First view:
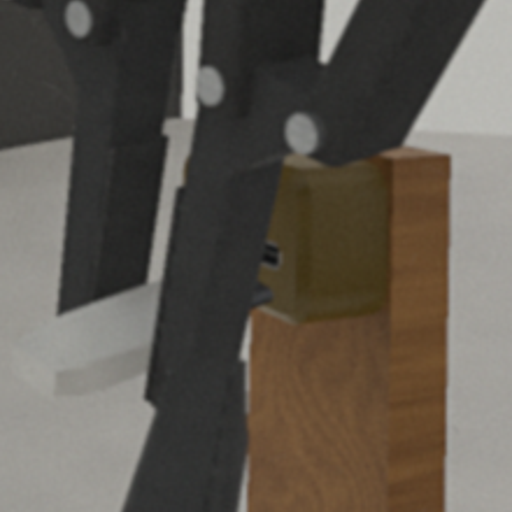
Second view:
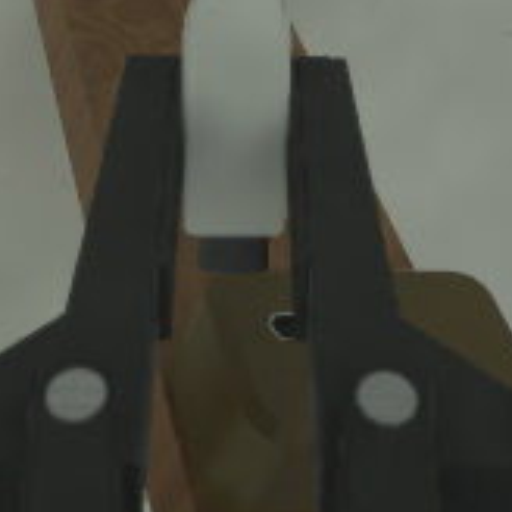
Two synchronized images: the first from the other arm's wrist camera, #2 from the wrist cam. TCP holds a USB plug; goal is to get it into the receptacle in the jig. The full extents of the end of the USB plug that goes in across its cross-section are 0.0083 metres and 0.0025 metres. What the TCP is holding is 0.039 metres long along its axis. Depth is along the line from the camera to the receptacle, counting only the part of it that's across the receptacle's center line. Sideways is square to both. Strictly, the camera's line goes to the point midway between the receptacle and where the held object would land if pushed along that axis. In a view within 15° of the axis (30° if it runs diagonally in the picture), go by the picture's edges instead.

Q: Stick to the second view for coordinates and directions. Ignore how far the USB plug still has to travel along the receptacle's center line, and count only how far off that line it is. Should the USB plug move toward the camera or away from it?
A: away

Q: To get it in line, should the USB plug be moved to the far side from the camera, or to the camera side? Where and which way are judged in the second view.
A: To the far side from the camera, 7.2 mm.

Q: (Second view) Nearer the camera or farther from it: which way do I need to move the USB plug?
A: Farther from it.

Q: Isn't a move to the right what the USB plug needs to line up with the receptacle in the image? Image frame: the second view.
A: Yes

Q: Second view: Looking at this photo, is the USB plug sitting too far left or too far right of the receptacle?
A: It's sitting too far left.

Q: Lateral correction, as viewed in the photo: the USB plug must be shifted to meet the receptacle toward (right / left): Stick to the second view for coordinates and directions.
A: Right

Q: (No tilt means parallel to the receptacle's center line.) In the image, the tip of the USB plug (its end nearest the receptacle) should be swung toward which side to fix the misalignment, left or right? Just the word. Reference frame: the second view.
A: left

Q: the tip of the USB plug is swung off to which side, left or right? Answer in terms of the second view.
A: right

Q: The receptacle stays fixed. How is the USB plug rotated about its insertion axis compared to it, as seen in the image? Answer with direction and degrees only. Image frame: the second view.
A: clockwise 19 degrees
